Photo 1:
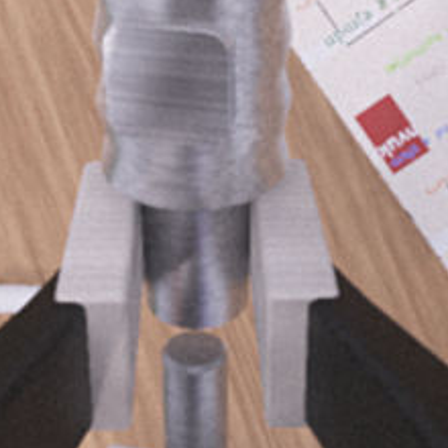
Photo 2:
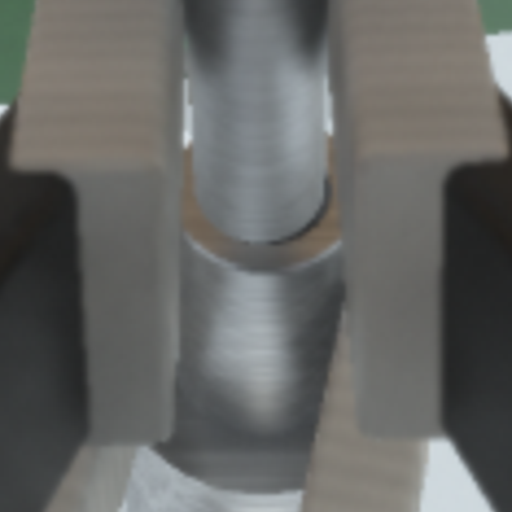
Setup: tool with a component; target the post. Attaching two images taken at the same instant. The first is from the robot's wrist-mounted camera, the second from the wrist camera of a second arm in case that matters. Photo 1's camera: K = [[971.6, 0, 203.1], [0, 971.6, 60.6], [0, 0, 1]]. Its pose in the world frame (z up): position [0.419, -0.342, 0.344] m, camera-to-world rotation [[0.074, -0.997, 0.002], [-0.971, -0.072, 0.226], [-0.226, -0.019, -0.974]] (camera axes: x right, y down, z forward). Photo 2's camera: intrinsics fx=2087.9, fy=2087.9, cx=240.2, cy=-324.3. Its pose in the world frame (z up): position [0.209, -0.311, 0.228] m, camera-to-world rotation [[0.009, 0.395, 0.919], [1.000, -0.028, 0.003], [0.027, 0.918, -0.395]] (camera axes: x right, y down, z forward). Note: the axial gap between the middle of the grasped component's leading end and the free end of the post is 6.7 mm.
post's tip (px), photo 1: (194, 347)
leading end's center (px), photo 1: (197, 295)
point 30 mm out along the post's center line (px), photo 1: (191, 168)
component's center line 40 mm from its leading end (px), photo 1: (193, 59)
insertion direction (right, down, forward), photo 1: [0.01, 0.94, 0.34]
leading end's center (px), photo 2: (265, 188)
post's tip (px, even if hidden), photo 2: (259, 188)
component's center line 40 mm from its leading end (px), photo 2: (259, 444)
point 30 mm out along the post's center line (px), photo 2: (263, 362)
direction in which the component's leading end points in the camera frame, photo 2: [0.01, -0.76, -0.64]
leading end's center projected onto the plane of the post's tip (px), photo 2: (264, 144)
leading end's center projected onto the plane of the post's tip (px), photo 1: (197, 332)

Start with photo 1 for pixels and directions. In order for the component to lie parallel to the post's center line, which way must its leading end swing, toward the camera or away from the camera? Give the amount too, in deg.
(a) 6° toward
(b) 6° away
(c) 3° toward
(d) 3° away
a

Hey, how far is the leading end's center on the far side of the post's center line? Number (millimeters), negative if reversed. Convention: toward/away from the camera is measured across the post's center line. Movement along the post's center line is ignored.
3.9

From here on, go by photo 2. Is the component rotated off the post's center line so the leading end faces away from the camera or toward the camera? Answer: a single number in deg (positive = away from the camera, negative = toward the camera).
6

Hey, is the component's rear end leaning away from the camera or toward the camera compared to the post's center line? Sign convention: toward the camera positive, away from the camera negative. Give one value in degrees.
6
